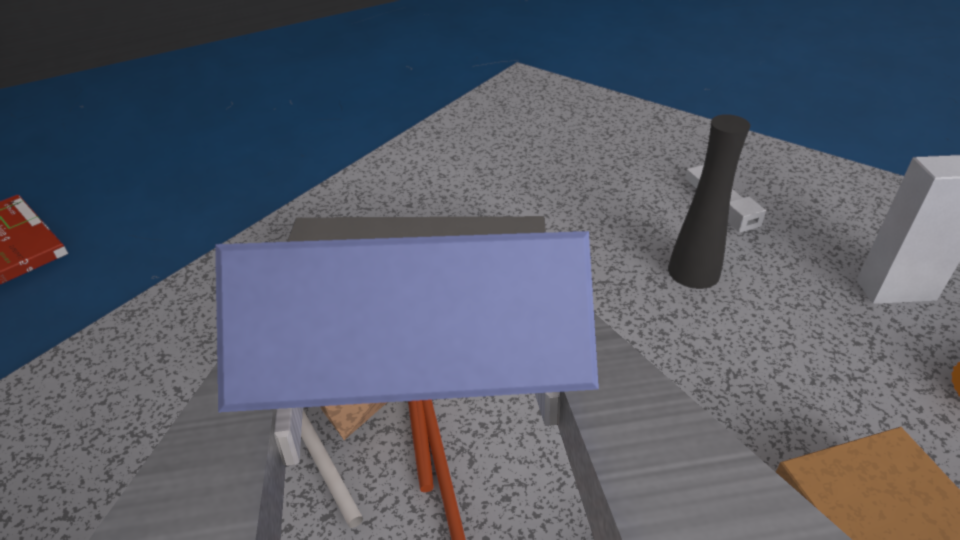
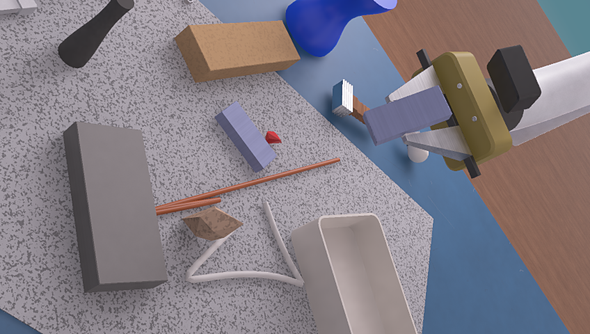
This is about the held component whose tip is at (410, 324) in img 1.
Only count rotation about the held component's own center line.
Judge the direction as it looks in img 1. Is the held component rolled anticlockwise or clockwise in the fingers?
Clockwise
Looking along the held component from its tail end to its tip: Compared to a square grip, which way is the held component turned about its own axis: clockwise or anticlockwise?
Clockwise
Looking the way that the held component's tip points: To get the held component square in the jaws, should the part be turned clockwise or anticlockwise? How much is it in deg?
5° anticlockwise
